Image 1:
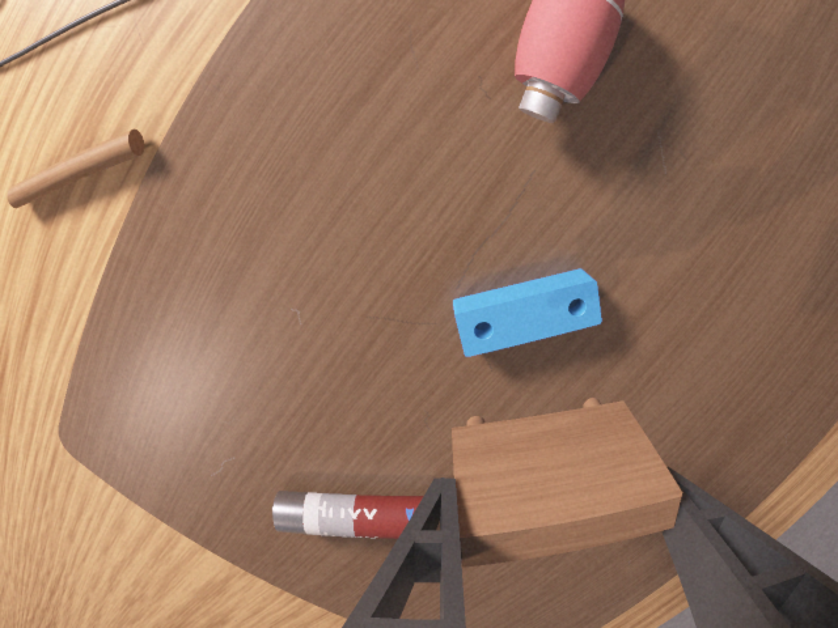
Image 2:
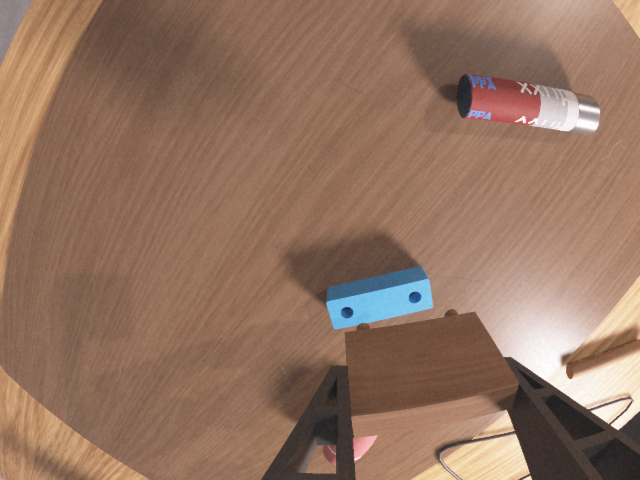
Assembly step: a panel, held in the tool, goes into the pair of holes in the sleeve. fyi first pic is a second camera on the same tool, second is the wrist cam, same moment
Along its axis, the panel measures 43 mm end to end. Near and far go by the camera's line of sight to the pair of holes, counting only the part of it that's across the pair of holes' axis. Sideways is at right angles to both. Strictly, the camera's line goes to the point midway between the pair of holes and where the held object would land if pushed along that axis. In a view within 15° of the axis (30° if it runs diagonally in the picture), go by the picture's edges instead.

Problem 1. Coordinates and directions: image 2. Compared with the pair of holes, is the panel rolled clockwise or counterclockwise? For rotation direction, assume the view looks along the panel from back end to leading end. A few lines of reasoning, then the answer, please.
Across its leading end, its midline runs from [356, 328] to [456, 312]
Matched to the pair of holes, that would run from [357, 332] to [456, 308]
So it's rolled about 6° clockwise
Answer: Clockwise
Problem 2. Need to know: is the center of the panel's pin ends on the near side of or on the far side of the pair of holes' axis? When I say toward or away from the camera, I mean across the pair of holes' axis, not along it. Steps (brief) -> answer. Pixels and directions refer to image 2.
Image 2: leading end at [407, 321], pair of holes at [380, 305]
Image 1: leading end at [534, 413], pair of holes at [531, 319]
Let g be the gap along the axis, d the offset away from image 2's camera, and s the offset to the right in image 2
s ≈ 8.4 mm
In image 2 it looks 7.3 mm out along the axis: 0.52 g + 0.85 d - 0.04 s = 7.3
In image 1 it looks 21.9 mm out along the axis: 0.42 g - 0.87 d - 0.23 s = 21.9
Solving: g = 33.2 mm, d = -11.3 mm
Answer: Near side
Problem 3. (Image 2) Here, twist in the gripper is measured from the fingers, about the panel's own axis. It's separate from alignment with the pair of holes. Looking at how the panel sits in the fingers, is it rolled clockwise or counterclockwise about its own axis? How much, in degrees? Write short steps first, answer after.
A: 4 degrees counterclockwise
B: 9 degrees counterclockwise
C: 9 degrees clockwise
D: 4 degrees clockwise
Across its leading end, its midline runs from [356, 328] to [456, 312]
Square in the fingers, that would run from [356, 321] to [455, 319]
So it's rolled about 9° counterclockwise
Answer: B
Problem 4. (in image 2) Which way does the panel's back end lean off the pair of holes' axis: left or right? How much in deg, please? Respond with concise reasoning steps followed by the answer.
Leading end at [407, 321]
30 mm back along its center line: [426, 380]
If it were straight, that would be at [425, 380]
The difference has a component of 1.5 px right
At about 3.68 px/mm, that's 1.5 / 3.68 = 0.4 mm
Its back end leans asin(0.4 / 30) = 1° that way, so its leading end points left
Answer: Right, 1 degree
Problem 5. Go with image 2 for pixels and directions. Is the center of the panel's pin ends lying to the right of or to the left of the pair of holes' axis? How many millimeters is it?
Right, 8.4 mm
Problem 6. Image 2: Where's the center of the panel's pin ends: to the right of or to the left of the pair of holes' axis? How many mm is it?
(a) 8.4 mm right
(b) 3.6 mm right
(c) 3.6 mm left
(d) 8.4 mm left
a
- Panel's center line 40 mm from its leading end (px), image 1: [571, 525]
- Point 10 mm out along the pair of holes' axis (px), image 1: [538, 331]
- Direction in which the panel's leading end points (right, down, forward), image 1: [0.02, -0.34, 0.94]
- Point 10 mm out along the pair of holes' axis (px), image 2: [383, 317]
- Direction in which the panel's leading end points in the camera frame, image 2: [0.02, -0.34, 0.94]
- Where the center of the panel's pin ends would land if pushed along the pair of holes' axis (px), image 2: [394, 278]
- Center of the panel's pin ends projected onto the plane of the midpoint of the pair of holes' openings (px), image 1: [513, 357]
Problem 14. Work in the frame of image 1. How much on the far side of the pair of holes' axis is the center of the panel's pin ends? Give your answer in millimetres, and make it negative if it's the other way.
9.4
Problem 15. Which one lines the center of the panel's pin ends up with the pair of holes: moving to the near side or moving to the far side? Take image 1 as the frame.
Near side
